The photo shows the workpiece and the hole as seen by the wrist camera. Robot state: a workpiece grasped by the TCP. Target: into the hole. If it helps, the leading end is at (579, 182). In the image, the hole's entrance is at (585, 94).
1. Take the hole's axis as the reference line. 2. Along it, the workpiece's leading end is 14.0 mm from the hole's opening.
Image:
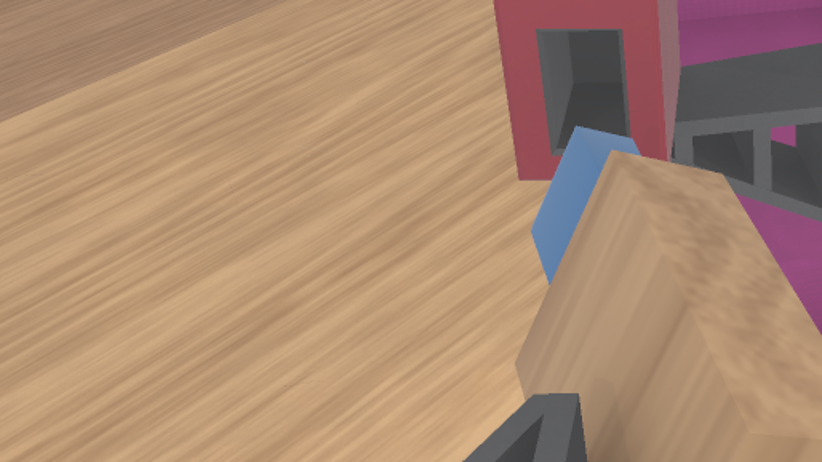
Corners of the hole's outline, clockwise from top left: (541, 33), (617, 32), (627, 151), (555, 151)
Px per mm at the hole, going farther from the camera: 5.4
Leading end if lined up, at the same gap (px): (573, 143)
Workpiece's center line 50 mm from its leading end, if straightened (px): (523, 439)
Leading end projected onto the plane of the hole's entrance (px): (591, 130)
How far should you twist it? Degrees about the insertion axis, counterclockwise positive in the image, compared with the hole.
+27.2
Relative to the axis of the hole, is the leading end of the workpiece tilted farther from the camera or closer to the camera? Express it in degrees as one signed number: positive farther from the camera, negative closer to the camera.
5.7
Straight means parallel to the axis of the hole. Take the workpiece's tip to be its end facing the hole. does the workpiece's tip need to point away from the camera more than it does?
no
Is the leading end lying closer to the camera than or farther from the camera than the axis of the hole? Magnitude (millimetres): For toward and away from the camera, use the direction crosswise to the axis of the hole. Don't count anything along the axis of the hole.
Farther, 6.5 mm
